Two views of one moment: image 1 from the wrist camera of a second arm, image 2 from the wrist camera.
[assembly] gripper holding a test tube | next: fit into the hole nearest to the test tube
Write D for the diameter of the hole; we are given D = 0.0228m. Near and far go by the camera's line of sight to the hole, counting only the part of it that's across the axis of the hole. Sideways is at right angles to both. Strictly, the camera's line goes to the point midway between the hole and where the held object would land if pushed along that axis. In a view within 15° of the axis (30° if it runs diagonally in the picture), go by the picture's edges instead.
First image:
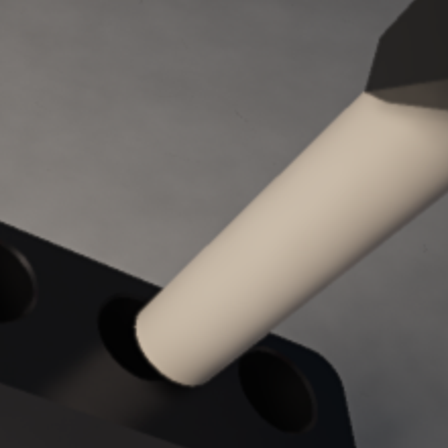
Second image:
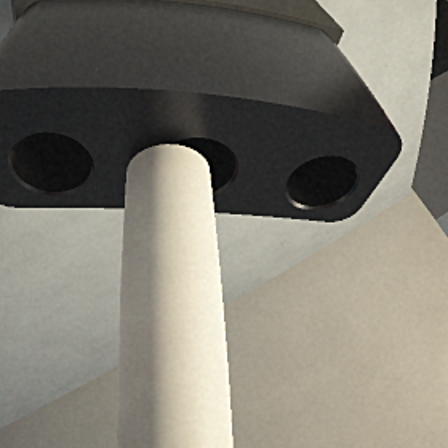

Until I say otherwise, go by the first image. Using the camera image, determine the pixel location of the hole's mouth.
(142, 336)
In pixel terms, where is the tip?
(173, 345)
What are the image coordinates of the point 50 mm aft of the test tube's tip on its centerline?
(327, 210)
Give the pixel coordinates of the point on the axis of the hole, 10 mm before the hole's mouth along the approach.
(166, 314)
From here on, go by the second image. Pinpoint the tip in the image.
(168, 171)
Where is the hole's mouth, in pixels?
(194, 171)
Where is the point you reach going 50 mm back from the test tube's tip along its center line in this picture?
(172, 354)
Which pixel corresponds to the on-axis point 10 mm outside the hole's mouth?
(197, 197)
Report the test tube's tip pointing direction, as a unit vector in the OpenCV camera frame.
[-0.03, -0.90, 0.44]
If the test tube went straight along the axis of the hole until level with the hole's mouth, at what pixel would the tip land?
(168, 167)
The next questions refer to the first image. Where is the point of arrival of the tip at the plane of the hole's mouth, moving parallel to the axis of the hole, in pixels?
(169, 349)
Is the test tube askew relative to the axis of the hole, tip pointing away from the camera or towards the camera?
Towards
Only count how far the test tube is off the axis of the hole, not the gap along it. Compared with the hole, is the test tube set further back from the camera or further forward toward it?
Further back
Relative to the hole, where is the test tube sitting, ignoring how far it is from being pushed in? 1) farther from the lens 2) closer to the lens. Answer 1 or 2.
1
